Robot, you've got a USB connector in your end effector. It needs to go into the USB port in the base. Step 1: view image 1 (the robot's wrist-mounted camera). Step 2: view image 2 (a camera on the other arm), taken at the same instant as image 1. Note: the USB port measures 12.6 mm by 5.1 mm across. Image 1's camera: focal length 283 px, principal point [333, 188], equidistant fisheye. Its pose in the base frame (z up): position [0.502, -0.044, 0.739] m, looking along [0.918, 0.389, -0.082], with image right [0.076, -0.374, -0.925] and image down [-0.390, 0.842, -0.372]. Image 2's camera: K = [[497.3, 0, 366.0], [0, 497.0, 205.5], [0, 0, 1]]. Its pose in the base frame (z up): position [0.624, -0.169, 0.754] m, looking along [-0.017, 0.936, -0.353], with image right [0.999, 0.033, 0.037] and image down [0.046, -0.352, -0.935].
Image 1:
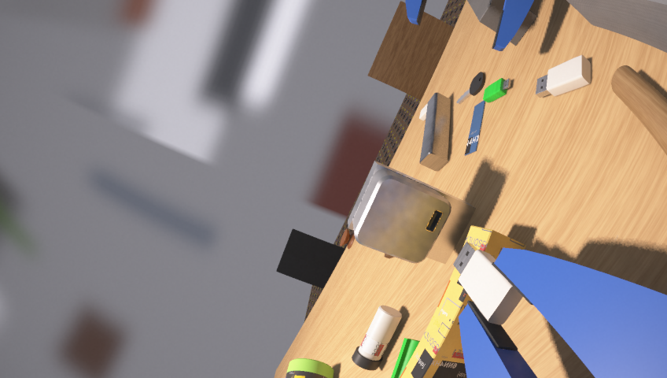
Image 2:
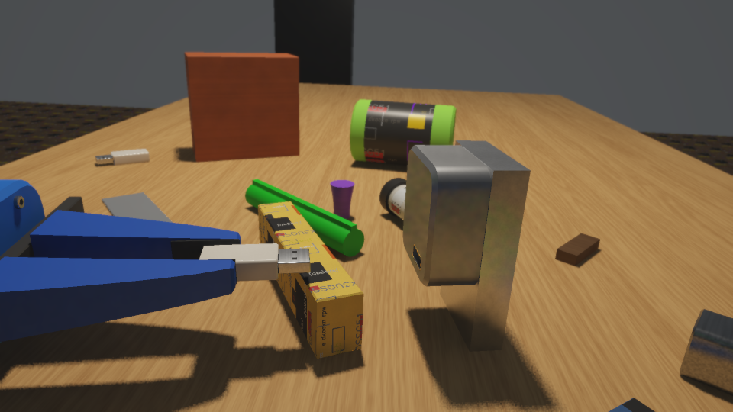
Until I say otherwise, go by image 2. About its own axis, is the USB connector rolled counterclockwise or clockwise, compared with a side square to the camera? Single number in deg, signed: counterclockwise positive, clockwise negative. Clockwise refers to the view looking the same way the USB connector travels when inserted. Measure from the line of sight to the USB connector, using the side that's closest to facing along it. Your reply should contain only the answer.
-28

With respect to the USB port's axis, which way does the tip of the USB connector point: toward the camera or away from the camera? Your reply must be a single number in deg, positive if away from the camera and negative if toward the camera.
1

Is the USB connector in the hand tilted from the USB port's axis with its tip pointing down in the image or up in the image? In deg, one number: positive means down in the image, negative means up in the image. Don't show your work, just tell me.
0

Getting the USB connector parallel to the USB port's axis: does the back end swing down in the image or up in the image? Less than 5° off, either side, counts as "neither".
neither

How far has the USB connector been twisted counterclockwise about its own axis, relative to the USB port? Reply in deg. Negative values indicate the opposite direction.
-1
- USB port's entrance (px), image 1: [434, 221]
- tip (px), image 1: [463, 254]
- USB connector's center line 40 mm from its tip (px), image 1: [507, 306]
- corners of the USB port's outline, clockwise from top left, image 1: [435, 210], [442, 213], [432, 232], [425, 229]
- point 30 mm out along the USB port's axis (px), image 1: [453, 243]
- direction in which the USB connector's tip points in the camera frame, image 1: [0.01, -0.24, 0.97]
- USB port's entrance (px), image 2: [416, 257]
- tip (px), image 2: [309, 260]
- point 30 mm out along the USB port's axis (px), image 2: [341, 259]
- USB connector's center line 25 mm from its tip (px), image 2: [243, 262]
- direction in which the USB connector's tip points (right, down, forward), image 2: [0.99, -0.02, 0.15]
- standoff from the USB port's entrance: 42.4 mm
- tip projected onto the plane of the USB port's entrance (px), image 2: [416, 257]
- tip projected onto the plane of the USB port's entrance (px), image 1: [434, 221]
